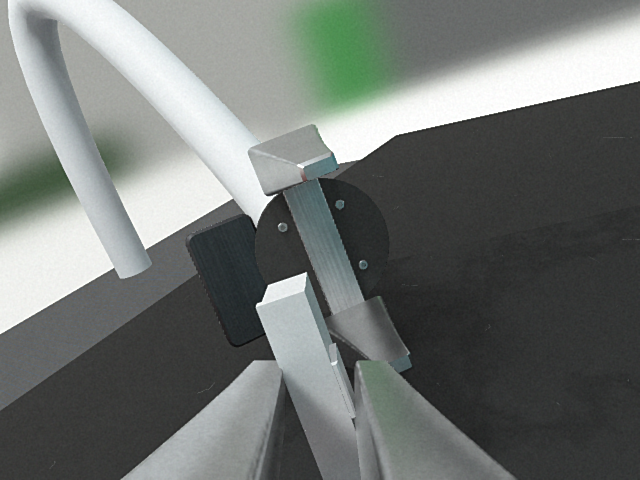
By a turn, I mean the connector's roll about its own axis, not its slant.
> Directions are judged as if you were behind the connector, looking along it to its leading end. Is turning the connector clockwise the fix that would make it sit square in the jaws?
yes
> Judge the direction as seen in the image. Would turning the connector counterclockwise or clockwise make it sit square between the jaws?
clockwise
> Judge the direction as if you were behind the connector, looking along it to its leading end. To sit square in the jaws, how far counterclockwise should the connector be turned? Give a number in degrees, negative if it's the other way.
-19.2
